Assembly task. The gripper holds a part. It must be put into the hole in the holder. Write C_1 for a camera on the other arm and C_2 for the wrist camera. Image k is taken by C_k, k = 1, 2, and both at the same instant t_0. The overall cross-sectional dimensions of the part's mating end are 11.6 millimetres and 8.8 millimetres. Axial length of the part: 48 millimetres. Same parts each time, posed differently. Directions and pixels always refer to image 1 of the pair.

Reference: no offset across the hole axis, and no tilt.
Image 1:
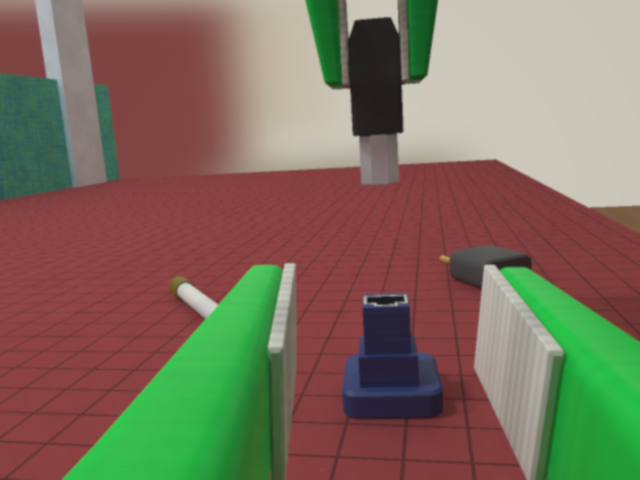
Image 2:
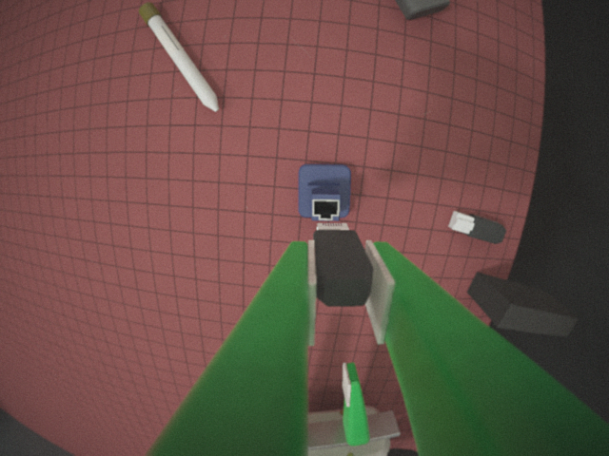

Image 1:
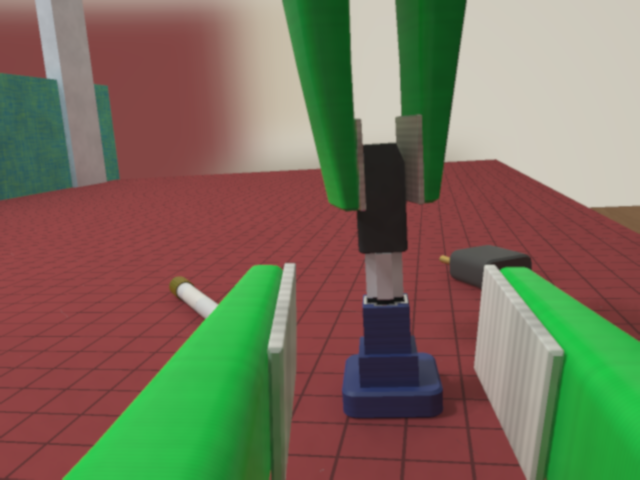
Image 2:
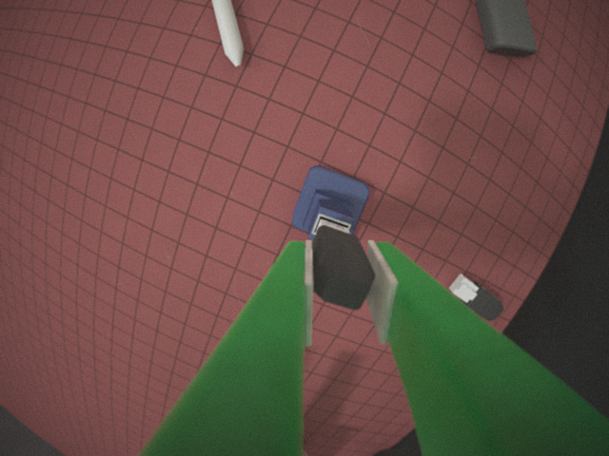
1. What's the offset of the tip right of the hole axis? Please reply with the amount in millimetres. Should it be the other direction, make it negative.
0
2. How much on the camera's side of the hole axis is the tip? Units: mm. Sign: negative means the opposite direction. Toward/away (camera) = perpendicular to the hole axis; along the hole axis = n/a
0
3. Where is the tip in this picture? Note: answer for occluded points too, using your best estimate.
[385, 294]
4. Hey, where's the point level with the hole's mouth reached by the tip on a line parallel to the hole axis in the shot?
[385, 299]

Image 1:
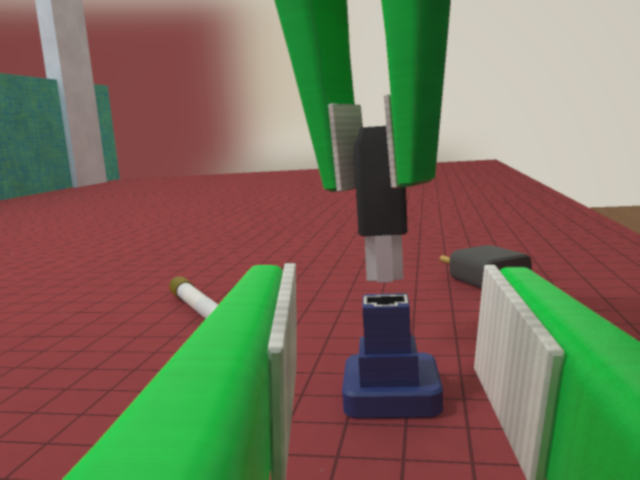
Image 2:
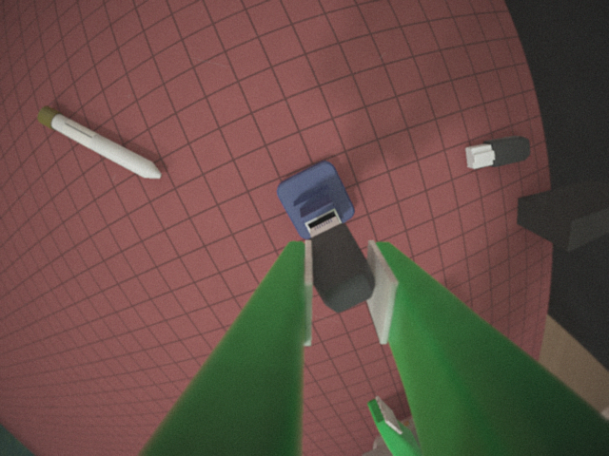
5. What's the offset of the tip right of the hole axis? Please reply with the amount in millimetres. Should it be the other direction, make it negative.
0
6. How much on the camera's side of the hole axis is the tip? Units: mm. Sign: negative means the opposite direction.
0
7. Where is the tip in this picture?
[384, 278]
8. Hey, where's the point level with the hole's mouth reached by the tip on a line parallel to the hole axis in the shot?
[385, 299]
